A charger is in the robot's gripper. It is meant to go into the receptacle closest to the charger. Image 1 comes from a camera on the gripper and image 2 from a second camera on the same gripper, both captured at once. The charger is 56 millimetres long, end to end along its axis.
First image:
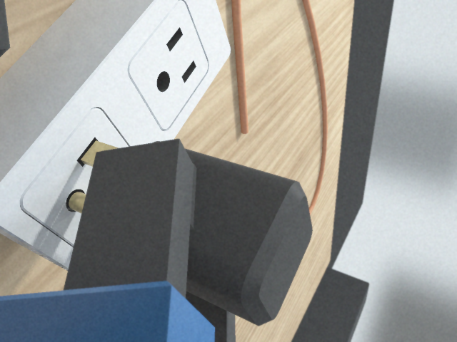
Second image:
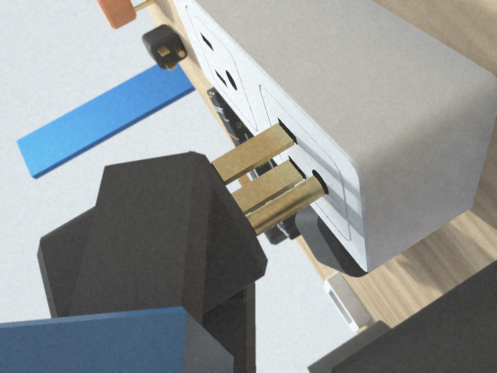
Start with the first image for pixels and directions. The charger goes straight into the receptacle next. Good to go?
Yes. It's lined up and straight, so slide it straight in.

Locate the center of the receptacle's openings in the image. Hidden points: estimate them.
[89, 181]

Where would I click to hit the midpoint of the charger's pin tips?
[89, 181]

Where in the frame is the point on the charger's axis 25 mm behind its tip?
[166, 211]

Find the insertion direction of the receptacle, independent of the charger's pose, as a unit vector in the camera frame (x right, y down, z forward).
[-0.86, -0.26, 0.45]

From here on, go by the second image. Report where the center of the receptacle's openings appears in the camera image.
[305, 164]

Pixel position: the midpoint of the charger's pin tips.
[304, 166]

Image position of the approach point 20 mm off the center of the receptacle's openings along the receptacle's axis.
[224, 213]

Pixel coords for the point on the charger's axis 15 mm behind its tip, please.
[244, 202]

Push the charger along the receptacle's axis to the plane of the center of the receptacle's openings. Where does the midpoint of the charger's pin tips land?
[305, 165]

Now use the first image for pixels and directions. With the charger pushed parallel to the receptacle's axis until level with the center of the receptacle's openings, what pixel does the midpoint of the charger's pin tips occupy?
[89, 181]

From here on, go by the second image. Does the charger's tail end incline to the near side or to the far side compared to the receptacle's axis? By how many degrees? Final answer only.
0°
